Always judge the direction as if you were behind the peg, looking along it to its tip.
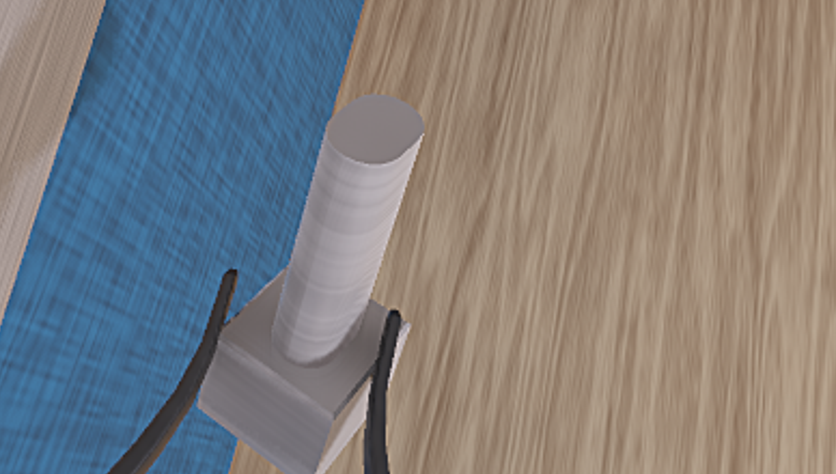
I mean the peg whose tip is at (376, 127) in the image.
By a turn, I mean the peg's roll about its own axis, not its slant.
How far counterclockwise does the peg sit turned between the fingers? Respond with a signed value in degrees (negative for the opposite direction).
24
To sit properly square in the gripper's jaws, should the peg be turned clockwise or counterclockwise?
clockwise
